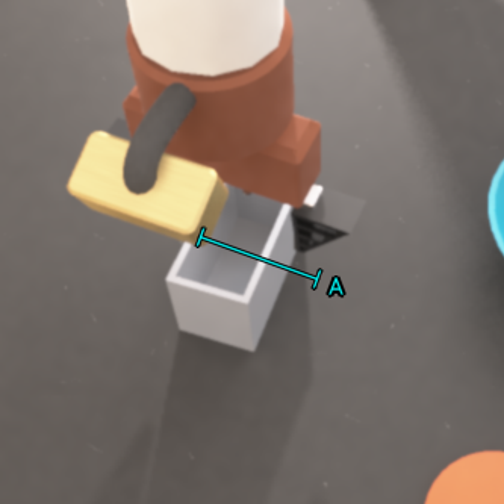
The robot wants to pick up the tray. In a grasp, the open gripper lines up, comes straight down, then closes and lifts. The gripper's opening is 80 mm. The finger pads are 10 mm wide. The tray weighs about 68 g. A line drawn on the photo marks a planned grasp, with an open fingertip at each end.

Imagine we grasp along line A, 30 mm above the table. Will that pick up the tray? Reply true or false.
true
